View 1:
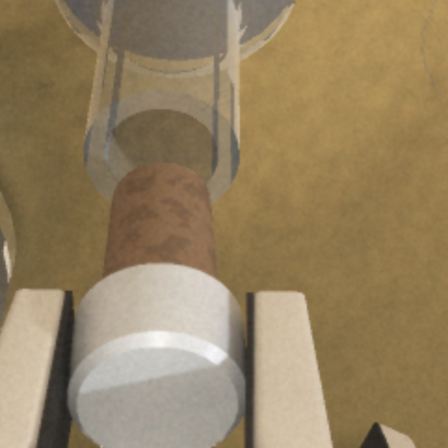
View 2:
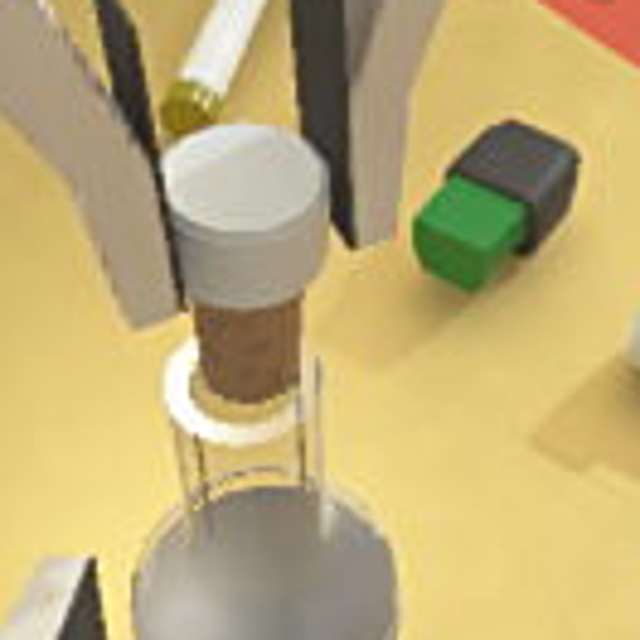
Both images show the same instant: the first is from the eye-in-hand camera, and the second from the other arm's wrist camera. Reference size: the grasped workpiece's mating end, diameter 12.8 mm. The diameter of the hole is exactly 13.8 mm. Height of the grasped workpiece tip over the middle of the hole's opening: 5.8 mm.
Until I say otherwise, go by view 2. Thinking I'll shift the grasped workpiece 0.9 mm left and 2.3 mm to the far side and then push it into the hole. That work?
Yes. It's already straight, so go ahead.
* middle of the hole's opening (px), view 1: [161, 155]
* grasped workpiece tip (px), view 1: [161, 201]
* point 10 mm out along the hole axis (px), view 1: [157, 207]
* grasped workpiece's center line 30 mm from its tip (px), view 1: [157, 395]
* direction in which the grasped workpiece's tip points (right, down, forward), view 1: [-0.03, -0.47, 0.88]
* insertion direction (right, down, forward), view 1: [-0.01, -0.45, 0.89]
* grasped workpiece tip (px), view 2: [250, 364]
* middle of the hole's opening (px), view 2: [243, 380]
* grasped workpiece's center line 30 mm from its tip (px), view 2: [242, 184]
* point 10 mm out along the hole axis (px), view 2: [238, 327]
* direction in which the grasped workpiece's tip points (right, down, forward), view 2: [-0.08, 0.70, 0.71]
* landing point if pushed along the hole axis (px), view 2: [253, 394]
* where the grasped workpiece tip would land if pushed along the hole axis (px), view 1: [163, 172]
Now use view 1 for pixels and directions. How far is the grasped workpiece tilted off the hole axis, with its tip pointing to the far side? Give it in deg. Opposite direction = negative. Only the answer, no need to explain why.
-1
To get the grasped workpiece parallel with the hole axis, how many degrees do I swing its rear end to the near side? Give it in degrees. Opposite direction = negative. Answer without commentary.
+1
